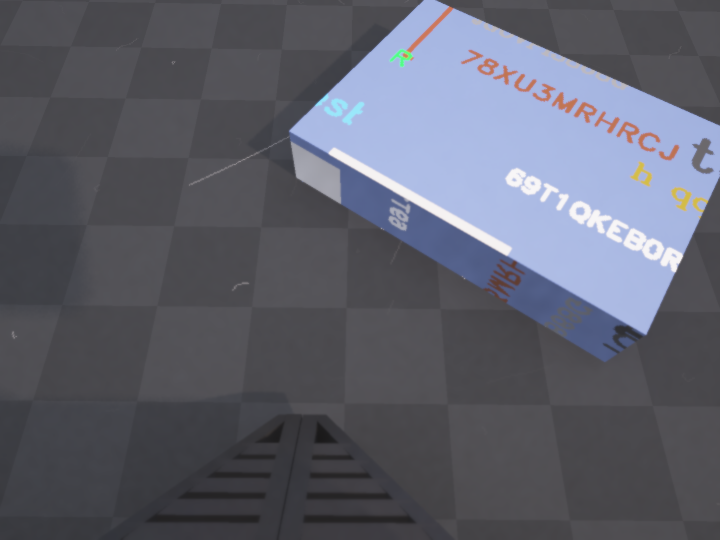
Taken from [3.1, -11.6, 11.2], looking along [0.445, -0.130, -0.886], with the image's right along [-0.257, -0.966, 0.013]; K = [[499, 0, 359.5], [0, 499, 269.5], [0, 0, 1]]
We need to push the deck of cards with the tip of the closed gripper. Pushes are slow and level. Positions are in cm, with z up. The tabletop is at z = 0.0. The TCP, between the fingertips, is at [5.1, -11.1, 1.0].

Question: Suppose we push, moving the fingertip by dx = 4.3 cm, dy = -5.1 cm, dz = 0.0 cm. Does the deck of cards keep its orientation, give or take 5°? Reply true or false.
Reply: true

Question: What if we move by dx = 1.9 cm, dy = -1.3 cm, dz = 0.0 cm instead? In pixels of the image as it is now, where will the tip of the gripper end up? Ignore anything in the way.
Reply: [345, 330]

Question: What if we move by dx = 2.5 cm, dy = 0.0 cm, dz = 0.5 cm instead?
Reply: [275, 306]
